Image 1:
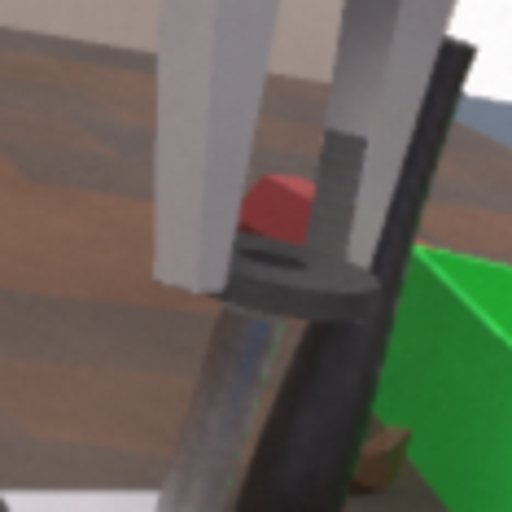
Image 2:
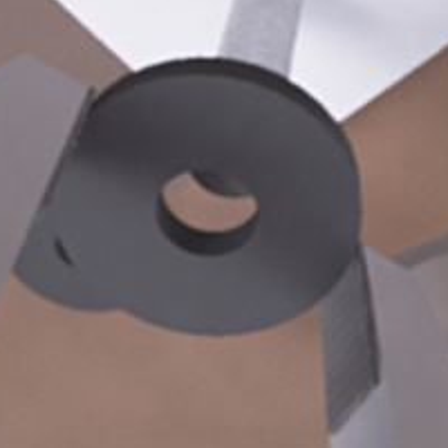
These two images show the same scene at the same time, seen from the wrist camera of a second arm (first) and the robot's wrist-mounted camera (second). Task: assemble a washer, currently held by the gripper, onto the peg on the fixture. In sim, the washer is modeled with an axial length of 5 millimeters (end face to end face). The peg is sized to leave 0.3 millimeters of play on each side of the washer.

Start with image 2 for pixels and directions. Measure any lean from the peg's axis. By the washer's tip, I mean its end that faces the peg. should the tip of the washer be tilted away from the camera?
no

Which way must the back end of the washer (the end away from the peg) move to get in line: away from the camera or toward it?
Away from the camera

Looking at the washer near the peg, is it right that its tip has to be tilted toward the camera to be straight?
Yes

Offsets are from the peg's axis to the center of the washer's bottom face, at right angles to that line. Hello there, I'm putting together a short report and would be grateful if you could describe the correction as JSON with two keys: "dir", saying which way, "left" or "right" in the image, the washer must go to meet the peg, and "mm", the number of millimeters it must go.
{"dir": "right", "mm": 1.4}

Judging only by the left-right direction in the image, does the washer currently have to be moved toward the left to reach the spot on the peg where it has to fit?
No

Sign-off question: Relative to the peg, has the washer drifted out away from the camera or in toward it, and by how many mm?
Out away from the camera, 1.0 mm
